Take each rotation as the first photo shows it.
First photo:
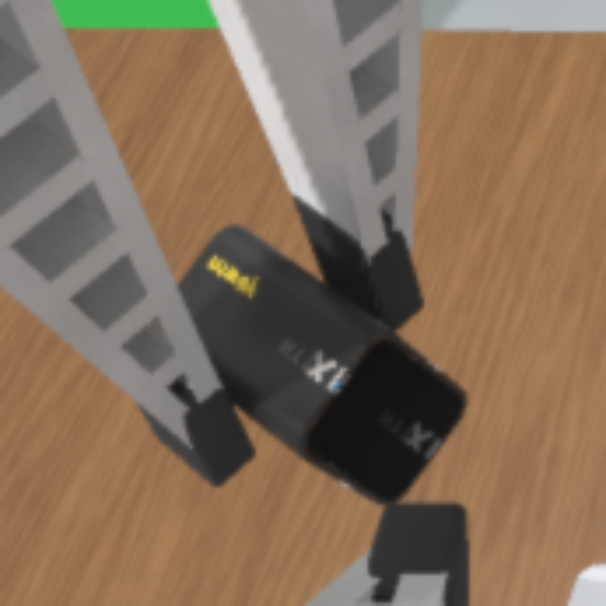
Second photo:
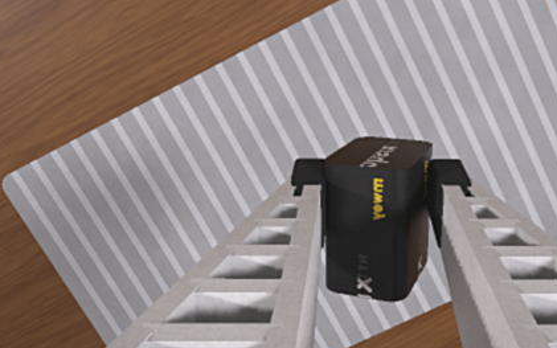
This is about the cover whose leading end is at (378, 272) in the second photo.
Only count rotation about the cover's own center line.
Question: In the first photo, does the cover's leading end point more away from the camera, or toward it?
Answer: toward
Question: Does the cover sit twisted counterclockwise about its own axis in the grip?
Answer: yes
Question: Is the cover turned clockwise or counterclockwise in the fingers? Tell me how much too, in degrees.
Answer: counterclockwise, 19°
